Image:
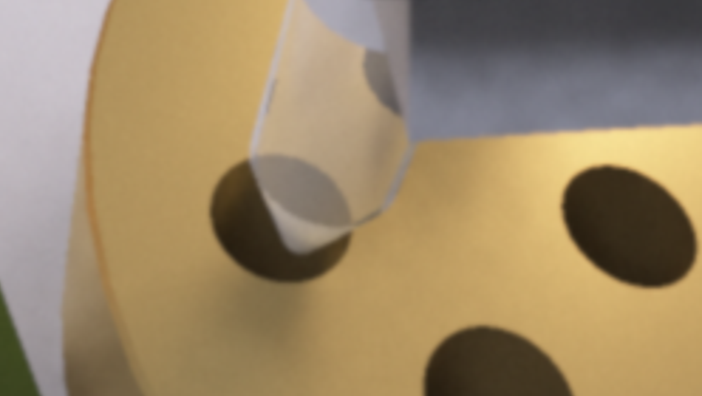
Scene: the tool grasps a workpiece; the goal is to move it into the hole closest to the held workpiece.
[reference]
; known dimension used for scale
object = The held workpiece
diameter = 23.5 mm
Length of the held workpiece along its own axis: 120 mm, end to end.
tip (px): (300, 237)
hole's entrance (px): (281, 216)
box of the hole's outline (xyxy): [209, 154, 352, 282]
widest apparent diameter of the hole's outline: 146 px
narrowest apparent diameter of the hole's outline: 124 px
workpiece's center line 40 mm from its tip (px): (352, 81)
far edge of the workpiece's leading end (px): (304, 223)
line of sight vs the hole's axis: 33°
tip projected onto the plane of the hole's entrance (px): (297, 245)
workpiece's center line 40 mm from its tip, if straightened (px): (353, 89)
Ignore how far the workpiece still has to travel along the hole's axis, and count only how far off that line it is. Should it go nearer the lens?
No
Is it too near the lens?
Yes
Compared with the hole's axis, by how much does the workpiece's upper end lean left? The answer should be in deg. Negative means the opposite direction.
1
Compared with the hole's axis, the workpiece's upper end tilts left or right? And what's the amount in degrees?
left, 1°
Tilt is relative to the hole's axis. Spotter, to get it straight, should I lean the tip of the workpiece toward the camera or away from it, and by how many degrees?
Away from the camera, 2°
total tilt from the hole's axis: 2°
